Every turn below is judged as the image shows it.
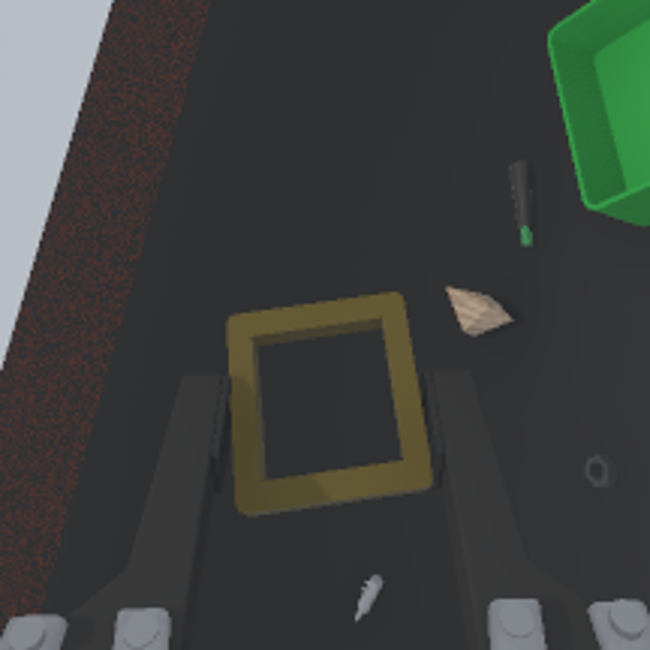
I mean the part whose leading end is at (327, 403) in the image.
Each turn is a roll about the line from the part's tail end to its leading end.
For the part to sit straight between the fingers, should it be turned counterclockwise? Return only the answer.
No
